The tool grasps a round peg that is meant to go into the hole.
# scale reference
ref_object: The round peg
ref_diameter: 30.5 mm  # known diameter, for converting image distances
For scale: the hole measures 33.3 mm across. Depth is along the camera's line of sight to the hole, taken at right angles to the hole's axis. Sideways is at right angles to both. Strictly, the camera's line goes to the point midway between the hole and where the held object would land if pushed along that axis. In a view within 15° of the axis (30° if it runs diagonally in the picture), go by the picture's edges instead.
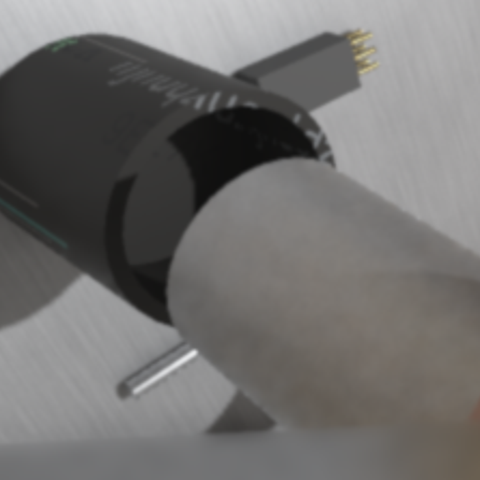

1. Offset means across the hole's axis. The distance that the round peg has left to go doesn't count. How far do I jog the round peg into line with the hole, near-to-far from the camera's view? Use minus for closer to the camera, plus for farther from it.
+3.4 mm

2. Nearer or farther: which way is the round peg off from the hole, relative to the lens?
Nearer

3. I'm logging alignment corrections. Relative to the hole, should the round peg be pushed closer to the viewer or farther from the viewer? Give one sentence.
It should be pushed farther from the viewer.

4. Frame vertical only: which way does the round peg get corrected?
Toward the top

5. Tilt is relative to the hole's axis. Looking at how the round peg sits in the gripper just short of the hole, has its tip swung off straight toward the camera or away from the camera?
Its tip has swung 4.3° toward the camera.

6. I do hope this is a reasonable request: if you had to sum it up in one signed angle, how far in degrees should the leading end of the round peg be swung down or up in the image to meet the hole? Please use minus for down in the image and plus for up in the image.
-4.9°

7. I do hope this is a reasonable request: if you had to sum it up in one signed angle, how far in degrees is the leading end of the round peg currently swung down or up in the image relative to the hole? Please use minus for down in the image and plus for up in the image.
+4.9°
